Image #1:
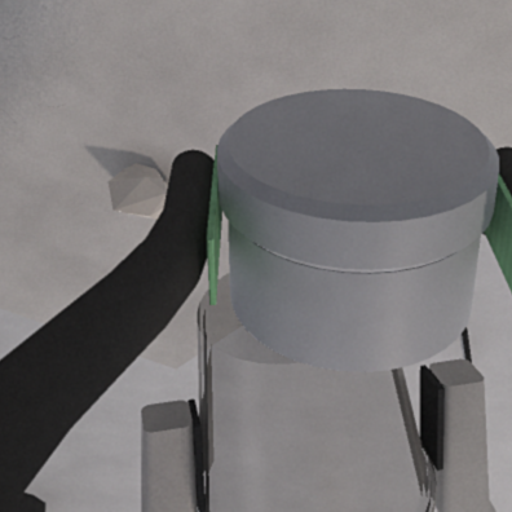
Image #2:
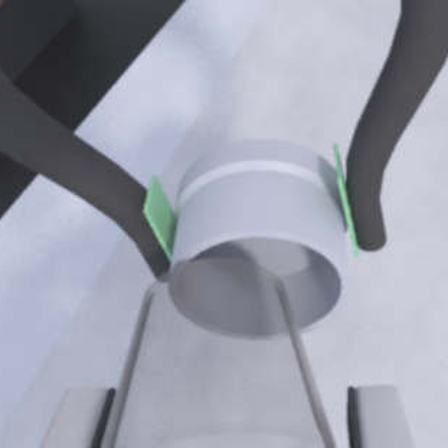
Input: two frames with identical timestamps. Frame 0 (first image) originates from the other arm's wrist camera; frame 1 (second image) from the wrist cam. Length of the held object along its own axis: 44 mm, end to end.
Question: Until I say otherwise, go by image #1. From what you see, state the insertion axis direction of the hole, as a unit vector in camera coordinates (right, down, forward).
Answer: [0.00, -0.91, -0.42]
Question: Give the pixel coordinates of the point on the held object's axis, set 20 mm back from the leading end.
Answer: x=301, y=390
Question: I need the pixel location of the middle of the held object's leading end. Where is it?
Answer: x=290, y=302
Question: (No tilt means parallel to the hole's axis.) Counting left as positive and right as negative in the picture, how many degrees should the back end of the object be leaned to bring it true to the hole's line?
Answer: 7°
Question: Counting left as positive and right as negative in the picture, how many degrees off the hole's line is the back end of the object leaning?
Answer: -7°
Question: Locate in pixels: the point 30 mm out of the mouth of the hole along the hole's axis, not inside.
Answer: x=343, y=413
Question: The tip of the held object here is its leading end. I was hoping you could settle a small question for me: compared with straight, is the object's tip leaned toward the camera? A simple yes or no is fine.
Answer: No
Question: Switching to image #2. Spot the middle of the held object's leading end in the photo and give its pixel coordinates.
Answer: x=215, y=309
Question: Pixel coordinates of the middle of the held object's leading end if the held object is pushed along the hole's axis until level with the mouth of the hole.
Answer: x=216, y=297
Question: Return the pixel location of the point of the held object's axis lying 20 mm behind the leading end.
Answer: x=217, y=389
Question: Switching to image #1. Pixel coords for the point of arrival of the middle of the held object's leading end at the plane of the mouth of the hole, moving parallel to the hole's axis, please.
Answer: x=290, y=288
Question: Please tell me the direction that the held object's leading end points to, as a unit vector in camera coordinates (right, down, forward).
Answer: [-0.12, -0.92, -0.37]
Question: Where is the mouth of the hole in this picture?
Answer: x=349, y=288
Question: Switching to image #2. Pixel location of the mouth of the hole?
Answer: x=259, y=290
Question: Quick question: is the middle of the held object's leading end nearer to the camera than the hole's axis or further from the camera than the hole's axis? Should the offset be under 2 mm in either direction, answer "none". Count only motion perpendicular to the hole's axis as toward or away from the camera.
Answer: further
